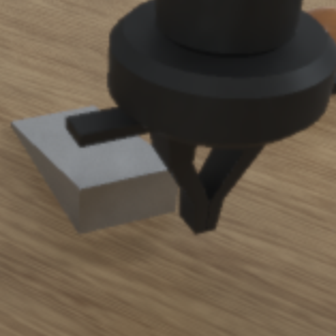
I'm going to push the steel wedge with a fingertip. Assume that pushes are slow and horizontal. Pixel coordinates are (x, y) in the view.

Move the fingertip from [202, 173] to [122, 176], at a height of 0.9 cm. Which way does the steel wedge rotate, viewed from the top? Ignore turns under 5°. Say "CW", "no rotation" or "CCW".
CW
